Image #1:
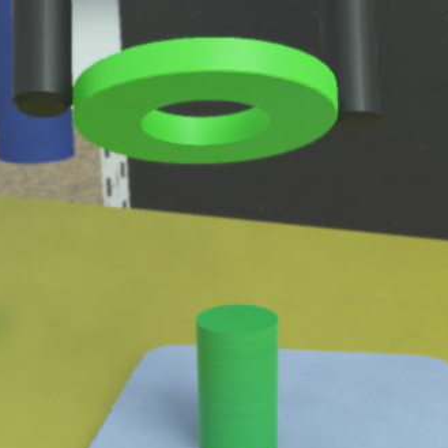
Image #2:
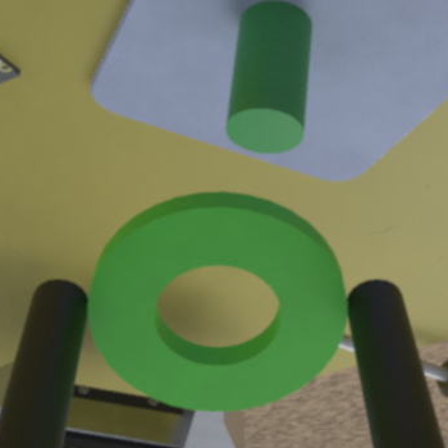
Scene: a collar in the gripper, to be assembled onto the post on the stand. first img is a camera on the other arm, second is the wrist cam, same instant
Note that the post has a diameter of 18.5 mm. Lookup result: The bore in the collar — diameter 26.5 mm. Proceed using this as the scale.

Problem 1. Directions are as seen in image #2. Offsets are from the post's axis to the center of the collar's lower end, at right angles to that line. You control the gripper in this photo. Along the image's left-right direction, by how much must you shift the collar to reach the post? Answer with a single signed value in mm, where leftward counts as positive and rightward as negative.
-6 mm
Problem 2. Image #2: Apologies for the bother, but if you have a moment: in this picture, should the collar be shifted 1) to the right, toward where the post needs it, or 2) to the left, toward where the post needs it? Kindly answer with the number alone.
1
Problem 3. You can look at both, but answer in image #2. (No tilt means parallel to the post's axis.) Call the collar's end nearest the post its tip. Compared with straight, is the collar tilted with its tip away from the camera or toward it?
It's tilted with its tip away from the camera.
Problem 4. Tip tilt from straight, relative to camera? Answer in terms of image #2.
29° away from the camera.
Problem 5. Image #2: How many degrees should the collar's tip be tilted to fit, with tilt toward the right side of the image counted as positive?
5°
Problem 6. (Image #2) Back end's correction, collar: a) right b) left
b
